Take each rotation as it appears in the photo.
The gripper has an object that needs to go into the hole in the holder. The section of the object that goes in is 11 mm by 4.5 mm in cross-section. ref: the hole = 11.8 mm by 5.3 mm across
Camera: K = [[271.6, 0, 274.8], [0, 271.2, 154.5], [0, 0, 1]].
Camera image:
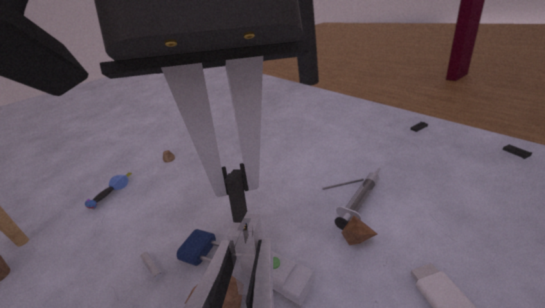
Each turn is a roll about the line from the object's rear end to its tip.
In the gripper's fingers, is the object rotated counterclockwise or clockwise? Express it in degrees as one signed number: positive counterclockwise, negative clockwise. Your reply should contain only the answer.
-26

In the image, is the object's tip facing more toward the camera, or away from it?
Away
